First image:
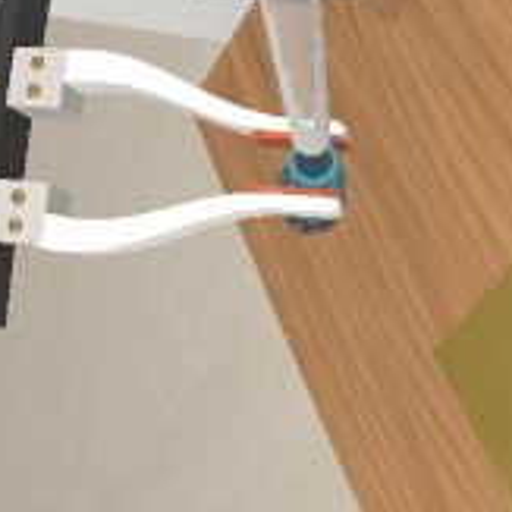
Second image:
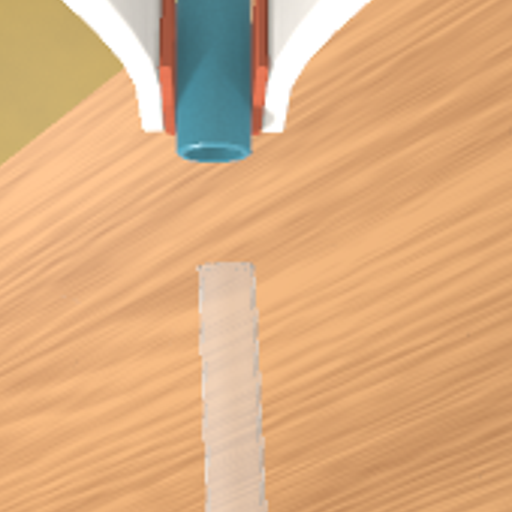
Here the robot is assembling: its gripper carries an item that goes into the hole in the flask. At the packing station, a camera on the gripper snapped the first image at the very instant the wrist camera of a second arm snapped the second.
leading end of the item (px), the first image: (311, 137)
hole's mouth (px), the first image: (313, 159)
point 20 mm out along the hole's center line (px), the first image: (314, 144)
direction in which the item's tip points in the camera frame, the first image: [0.04, 0.24, 0.97]
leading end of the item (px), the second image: (226, 266)
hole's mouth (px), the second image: (213, 154)
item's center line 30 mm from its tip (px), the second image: (234, 460)
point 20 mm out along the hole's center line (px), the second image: (214, 277)
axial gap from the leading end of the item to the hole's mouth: 18 mm
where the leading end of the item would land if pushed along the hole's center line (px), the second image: (225, 153)
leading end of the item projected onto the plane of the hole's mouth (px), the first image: (310, 151)
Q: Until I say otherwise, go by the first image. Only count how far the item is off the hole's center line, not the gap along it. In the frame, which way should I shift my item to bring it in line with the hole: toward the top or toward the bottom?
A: bottom
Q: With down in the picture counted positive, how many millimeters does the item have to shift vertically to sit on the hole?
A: 2 mm
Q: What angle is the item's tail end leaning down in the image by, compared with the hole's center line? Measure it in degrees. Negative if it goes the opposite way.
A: -2
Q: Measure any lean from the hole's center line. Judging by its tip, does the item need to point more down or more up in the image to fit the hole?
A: up
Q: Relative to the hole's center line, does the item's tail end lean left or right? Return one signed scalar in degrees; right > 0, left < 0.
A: -2
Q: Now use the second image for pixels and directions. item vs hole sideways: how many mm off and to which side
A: 2 mm, right
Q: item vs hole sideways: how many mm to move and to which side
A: 2 mm, left
